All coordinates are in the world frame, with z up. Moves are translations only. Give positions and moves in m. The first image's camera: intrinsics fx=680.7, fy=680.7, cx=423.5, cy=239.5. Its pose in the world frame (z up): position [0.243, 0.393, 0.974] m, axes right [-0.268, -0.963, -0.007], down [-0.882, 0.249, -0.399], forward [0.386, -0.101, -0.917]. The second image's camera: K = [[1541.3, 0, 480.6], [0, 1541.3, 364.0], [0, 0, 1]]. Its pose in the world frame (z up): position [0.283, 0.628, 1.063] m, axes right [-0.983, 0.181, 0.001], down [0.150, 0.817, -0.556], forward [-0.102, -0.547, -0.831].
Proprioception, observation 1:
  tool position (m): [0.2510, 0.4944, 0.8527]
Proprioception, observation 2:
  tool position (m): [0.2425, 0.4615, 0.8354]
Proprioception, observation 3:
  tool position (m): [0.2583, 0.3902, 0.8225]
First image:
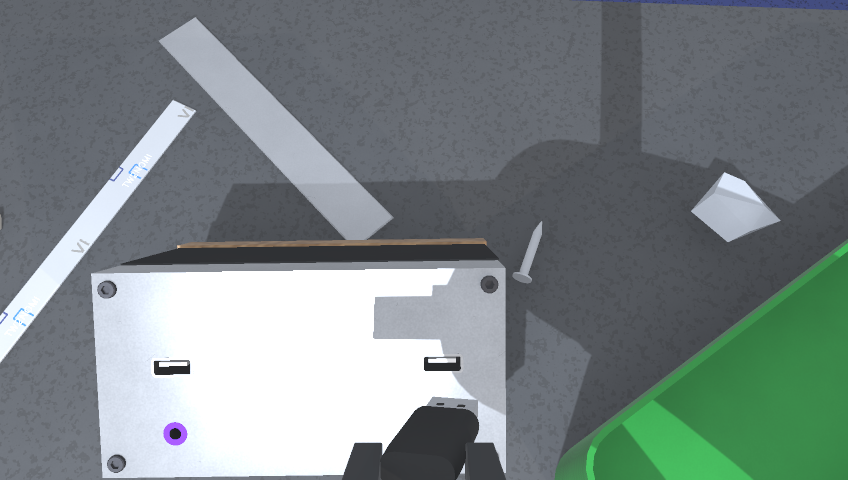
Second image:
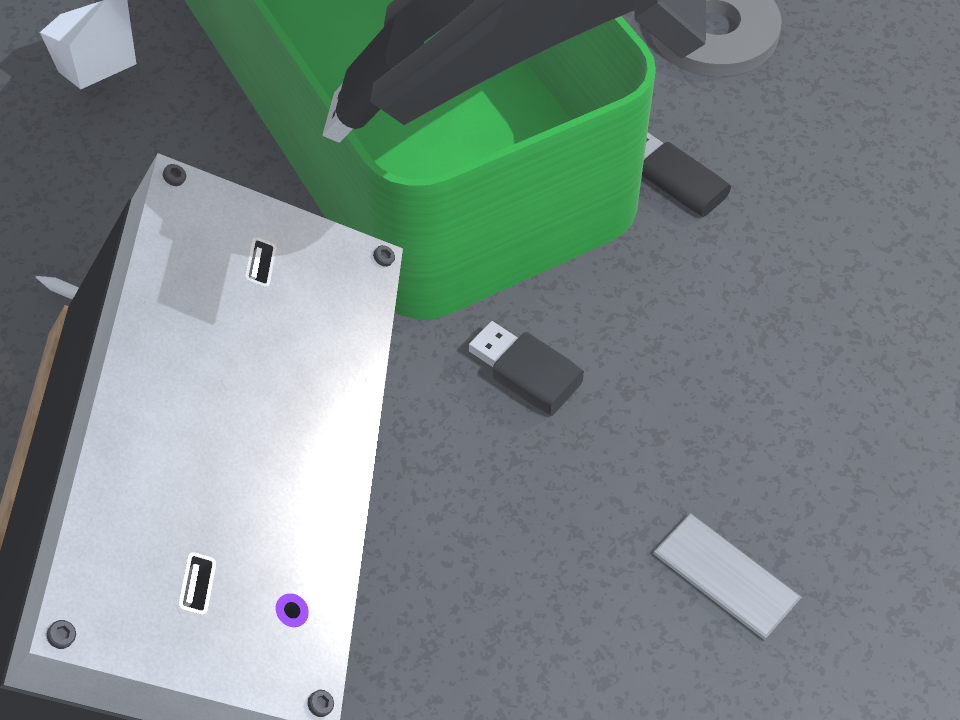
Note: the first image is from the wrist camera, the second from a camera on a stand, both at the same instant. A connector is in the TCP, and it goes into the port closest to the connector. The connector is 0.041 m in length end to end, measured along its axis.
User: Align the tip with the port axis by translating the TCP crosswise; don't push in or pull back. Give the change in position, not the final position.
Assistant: [-0.0039, 0.0028, -0.0024]
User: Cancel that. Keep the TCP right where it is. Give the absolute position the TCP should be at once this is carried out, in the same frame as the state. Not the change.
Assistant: [0.2583, 0.3902, 0.8225]
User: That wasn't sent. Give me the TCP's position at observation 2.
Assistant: [0.2425, 0.4615, 0.8354]
